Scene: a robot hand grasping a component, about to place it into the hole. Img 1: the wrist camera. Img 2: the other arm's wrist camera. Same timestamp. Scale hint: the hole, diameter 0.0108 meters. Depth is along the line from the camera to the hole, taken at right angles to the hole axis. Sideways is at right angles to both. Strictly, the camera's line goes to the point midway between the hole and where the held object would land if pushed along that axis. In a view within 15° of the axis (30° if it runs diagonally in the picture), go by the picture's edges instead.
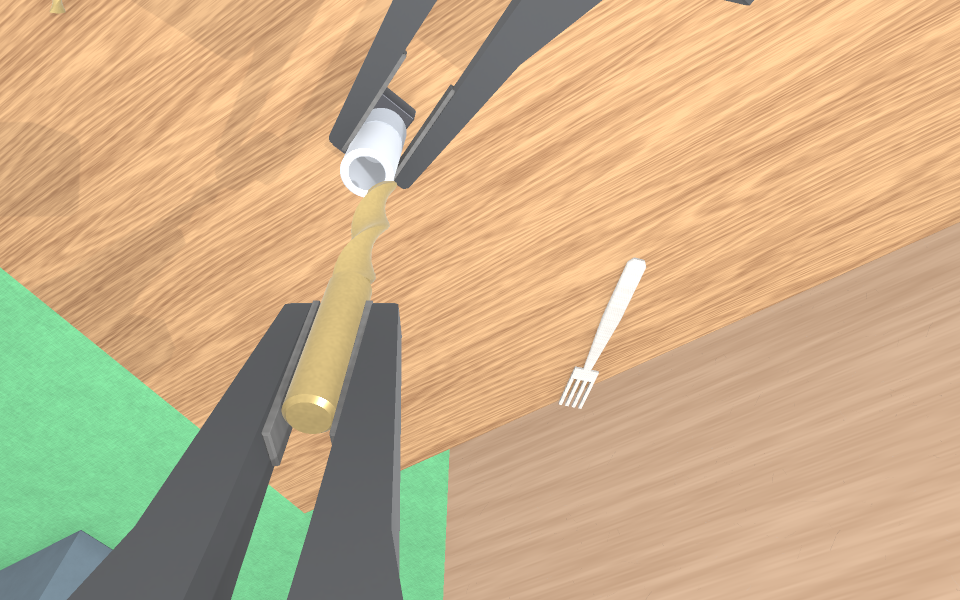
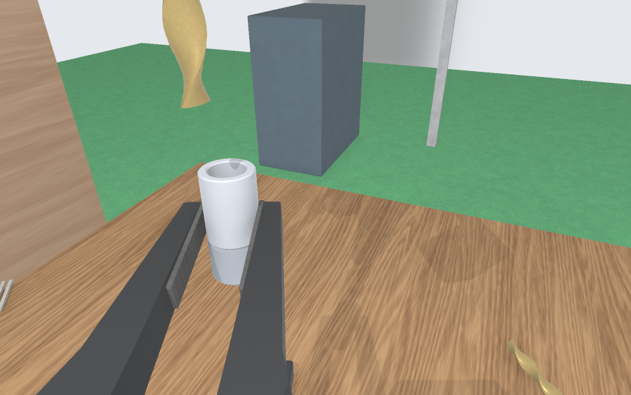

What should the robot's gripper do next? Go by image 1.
Move the component 5.2 mm left and 7.8 mm away from the camera. Then slide it straight in.
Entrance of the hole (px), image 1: [366, 174]
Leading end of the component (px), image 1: [381, 189]
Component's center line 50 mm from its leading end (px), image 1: [345, 304]
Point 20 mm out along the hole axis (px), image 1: [354, 206]
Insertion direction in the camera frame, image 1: [0.02, -0.59, 0.81]
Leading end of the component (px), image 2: [195, 103]
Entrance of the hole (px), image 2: [226, 168]
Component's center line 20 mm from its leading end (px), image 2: [182, 8]
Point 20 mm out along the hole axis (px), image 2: [218, 95]
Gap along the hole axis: 20.4 mm
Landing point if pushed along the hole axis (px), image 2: [206, 182]
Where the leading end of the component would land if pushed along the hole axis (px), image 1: [392, 157]
